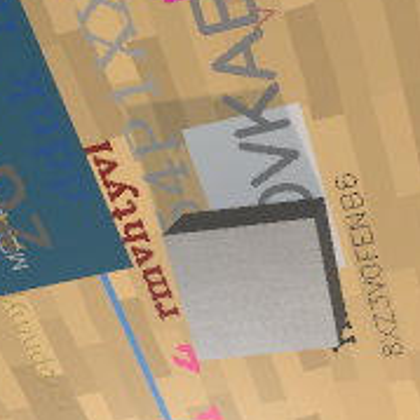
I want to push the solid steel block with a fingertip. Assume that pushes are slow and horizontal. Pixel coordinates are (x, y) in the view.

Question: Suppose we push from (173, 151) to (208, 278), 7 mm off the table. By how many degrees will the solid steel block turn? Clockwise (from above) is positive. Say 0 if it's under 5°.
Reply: -39

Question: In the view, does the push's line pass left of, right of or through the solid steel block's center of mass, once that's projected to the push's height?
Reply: Left of it

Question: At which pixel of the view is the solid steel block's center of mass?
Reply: (260, 279)

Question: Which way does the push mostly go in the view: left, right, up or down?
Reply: down
